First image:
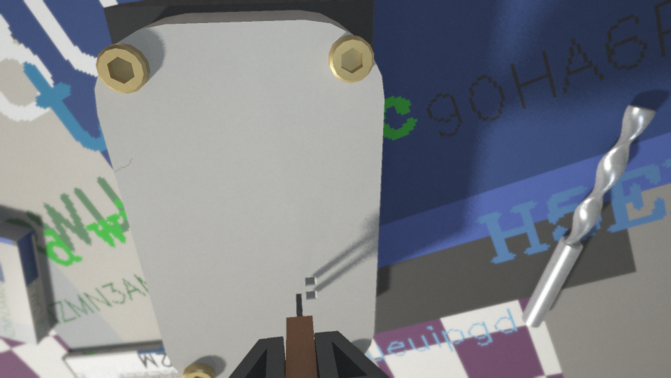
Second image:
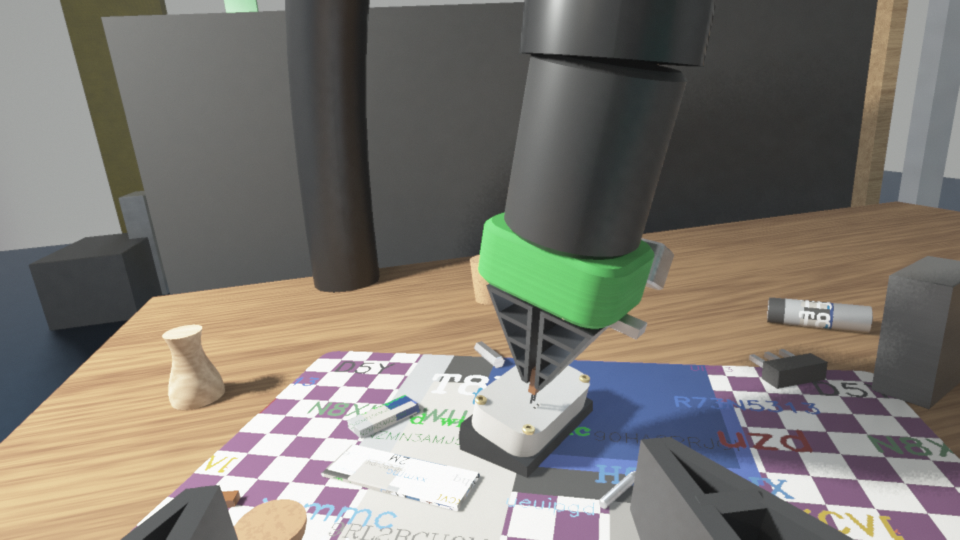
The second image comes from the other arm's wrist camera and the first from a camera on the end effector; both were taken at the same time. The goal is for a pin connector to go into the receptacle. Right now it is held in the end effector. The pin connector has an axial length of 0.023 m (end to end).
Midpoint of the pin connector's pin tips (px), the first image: (299, 303)
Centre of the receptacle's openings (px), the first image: (311, 288)
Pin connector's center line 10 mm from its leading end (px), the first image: (300, 343)
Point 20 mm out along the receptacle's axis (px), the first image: (321, 375)
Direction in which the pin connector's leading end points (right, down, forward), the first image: [-0.09, -0.44, 0.89]
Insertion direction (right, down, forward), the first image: [-0.12, -0.46, 0.88]
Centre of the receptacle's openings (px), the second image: (536, 406)
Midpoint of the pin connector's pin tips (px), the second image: (532, 401)
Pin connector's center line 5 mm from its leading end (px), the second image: (534, 394)
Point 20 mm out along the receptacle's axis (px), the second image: (543, 377)
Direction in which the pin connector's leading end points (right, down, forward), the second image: [-0.13, 0.91, 0.40]
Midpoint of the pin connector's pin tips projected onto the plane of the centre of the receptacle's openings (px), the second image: (531, 405)
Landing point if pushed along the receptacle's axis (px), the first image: (298, 295)

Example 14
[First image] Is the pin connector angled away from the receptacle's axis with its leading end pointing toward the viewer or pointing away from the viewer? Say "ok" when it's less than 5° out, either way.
ok

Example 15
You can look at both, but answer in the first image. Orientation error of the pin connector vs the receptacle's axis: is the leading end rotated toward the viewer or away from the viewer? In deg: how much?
2° away
